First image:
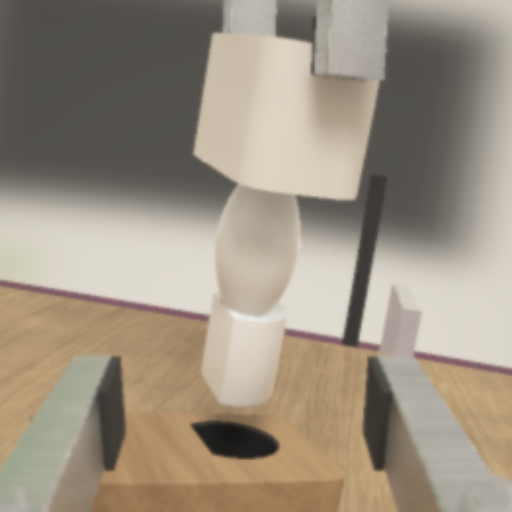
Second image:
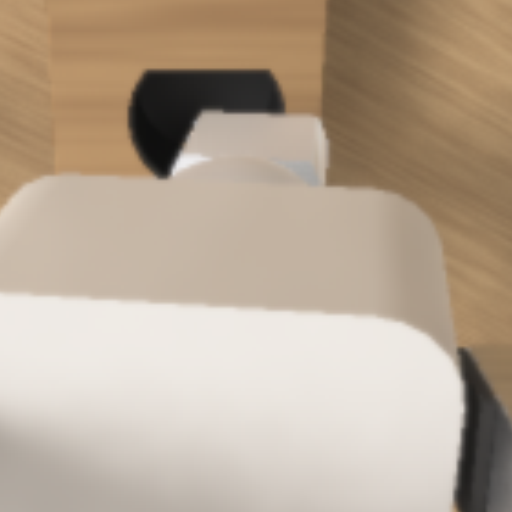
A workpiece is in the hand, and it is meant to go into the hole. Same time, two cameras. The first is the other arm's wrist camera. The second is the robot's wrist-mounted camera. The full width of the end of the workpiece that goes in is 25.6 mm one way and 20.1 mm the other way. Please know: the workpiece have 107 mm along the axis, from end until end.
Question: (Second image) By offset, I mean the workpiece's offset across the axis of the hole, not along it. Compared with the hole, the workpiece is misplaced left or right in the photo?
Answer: Right
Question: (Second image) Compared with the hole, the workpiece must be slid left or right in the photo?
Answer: Left
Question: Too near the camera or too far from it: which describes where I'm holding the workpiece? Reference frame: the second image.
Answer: Too far from it.
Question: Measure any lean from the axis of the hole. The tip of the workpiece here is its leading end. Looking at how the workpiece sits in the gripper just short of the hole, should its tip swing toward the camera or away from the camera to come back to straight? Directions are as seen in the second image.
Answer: Its tip should swing 3° toward the camera.
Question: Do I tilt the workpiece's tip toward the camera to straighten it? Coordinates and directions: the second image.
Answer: Yes.
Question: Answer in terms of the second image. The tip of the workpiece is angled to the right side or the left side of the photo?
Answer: It is angled to the right side.
